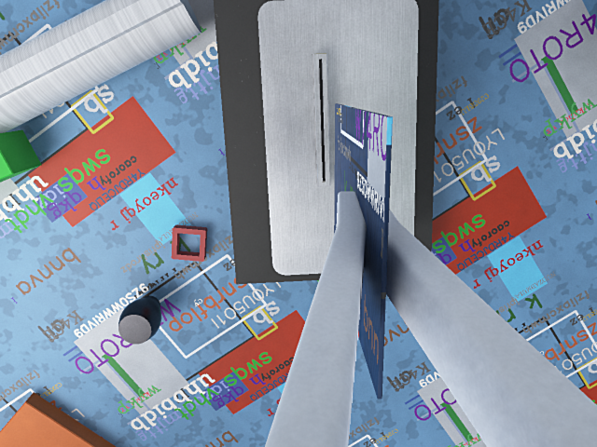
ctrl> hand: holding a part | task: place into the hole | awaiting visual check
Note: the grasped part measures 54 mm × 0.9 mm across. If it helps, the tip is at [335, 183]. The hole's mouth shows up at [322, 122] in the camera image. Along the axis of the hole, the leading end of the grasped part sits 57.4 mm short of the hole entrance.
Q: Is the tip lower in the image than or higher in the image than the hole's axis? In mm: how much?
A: 17 mm lower
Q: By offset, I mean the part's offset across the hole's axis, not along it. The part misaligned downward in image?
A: Yes
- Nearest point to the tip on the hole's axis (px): [335, 132]
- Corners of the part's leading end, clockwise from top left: [335, 107], [337, 107], [336, 252], [333, 252]
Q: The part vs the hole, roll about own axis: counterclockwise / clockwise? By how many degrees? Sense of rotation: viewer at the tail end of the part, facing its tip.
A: 2° clockwise
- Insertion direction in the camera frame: [-0.03, -0.26, 0.96]
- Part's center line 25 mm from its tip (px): [344, 198]
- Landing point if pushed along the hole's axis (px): [322, 160]
